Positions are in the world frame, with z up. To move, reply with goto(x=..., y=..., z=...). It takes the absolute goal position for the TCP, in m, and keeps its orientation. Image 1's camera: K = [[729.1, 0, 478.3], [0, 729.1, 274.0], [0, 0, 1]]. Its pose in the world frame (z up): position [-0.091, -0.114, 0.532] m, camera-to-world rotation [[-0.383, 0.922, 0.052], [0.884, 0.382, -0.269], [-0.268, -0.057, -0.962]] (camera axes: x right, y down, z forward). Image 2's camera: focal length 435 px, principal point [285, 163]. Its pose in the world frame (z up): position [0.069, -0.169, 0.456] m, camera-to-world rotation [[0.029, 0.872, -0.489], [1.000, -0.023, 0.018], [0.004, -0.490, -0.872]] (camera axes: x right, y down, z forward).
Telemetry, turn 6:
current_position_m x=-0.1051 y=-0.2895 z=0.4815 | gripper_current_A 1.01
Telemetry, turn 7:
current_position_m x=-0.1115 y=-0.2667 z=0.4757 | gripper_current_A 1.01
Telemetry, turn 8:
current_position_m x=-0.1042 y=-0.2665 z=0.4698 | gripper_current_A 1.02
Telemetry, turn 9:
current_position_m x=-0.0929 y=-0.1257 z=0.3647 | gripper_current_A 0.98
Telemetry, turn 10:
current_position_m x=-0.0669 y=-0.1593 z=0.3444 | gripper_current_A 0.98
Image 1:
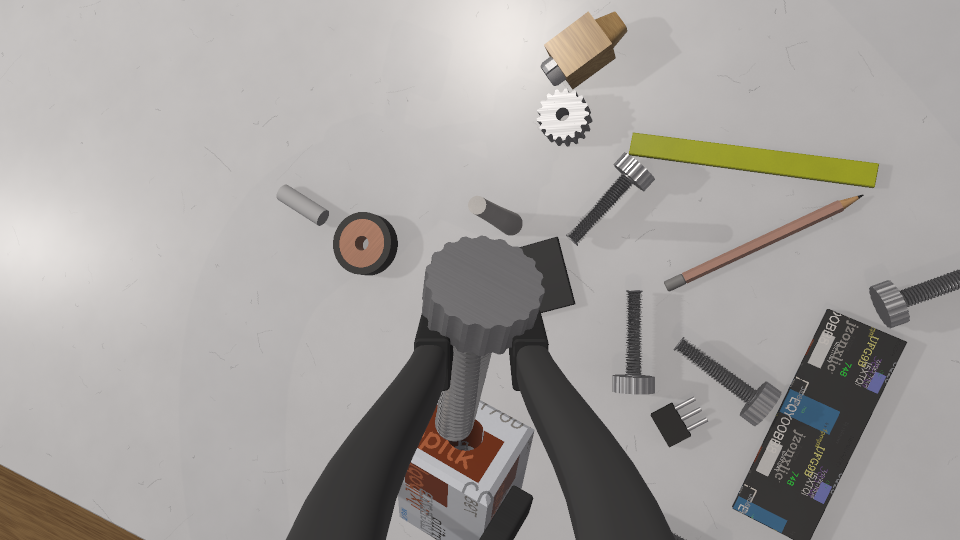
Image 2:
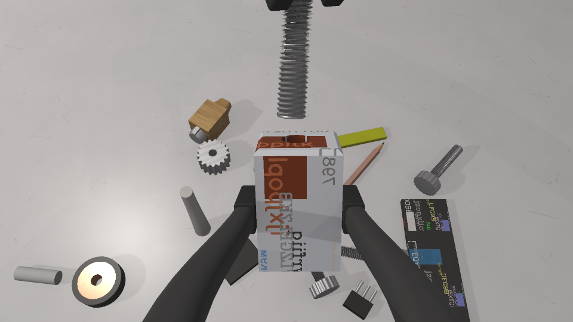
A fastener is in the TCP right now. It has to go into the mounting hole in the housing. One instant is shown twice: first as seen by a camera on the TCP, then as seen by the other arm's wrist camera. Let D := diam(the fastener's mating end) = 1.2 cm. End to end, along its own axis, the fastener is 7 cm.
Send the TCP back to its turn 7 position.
goto(x=-0.1115, y=-0.2667, z=0.4757)

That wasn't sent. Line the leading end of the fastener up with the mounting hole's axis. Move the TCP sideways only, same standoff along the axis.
goto(x=-0.0703, y=-0.1572, z=0.3414)
